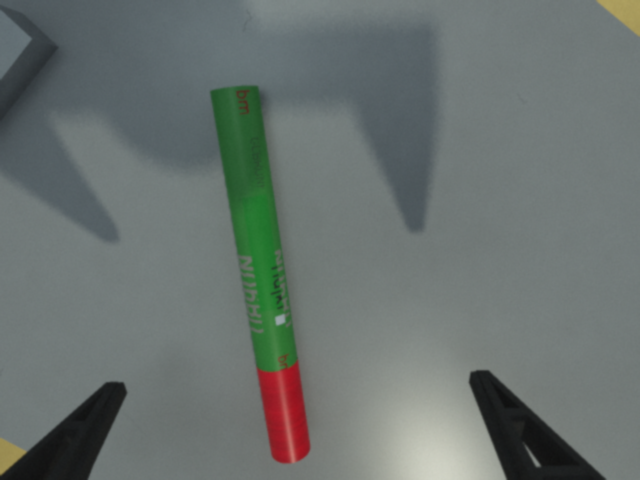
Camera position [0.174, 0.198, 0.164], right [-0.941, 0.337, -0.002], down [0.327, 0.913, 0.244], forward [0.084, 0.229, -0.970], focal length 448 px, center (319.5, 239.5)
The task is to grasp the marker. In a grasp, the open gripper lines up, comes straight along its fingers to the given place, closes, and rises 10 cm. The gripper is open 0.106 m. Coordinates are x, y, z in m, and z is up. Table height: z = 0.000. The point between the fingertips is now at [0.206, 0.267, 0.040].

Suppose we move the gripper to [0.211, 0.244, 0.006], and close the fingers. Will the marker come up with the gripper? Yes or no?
Yes

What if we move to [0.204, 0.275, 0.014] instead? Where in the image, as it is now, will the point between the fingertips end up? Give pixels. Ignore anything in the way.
[313, 357]

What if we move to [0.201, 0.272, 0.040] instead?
[319, 390]

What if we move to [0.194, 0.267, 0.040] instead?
[335, 370]

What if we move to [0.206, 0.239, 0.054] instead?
[257, 319]

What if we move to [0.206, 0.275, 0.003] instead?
[308, 345]

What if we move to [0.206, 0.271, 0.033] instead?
[302, 378]
